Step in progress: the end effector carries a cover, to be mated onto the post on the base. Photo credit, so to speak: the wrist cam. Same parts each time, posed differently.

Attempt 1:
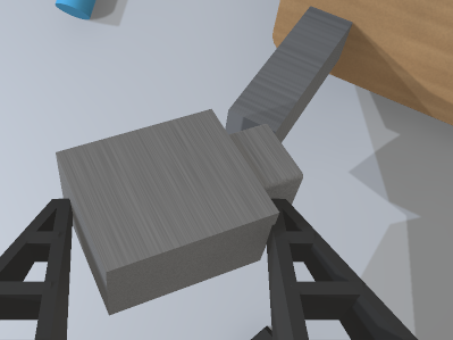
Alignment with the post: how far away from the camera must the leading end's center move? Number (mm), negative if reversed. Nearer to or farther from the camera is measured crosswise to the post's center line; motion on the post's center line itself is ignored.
6
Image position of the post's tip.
[247, 138]
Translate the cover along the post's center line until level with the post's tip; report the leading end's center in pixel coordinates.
[290, 151]

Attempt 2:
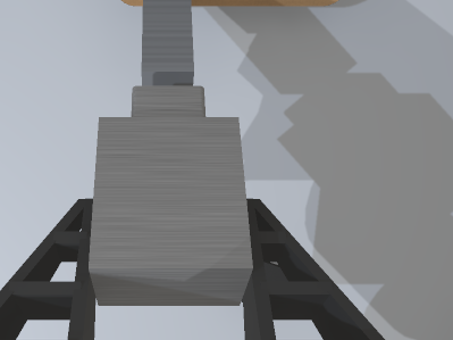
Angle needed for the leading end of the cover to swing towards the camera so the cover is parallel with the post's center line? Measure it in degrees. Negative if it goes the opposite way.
0
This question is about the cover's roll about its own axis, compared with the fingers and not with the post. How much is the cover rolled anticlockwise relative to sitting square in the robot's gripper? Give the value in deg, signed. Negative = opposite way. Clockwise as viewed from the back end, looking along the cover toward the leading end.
0
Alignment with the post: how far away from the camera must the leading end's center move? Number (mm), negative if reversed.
0
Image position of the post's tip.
[167, 90]
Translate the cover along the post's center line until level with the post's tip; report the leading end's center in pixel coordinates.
[167, 90]

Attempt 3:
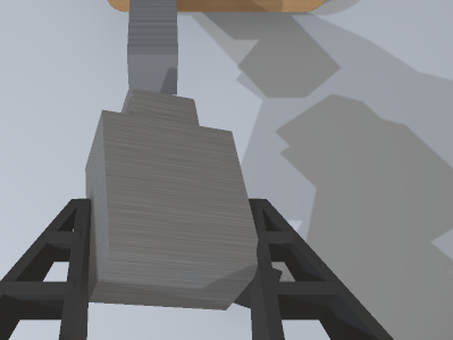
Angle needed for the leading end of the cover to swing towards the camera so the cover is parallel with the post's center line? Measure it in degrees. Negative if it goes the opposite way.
0
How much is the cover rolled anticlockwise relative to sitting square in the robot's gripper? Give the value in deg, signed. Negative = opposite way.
-17
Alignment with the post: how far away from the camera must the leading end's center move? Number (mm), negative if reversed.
-4
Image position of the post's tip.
[152, 75]
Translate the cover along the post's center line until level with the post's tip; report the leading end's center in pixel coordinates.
[153, 86]

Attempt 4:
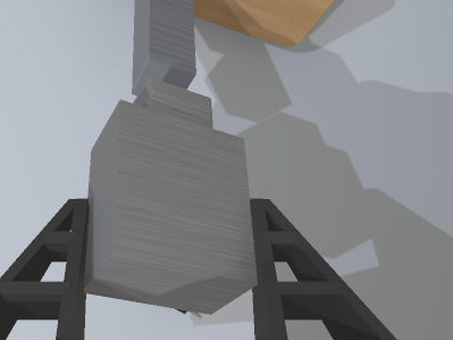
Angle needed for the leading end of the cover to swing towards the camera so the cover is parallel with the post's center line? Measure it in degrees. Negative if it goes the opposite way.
0
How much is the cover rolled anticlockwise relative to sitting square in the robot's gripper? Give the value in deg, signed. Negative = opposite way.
-25
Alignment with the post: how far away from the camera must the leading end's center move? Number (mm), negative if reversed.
2
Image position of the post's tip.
[163, 84]
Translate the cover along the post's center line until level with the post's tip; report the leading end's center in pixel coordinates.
[165, 79]

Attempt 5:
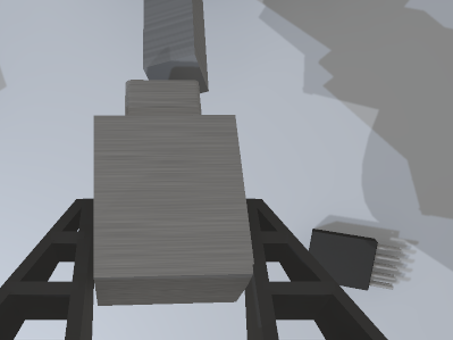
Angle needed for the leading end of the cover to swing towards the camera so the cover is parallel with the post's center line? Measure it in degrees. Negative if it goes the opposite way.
-5
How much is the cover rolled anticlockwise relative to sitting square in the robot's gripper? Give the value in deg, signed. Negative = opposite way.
-4
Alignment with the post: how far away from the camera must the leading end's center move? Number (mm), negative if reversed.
-2
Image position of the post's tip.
[176, 80]
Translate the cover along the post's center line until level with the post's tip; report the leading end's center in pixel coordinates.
[159, 86]

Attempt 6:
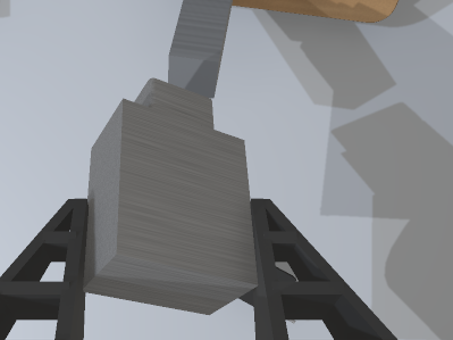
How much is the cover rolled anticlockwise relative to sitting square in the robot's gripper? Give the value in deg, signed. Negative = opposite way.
-27
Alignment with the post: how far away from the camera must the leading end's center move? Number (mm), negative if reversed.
2
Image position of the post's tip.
[192, 77]
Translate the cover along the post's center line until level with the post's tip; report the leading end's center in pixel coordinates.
[176, 68]
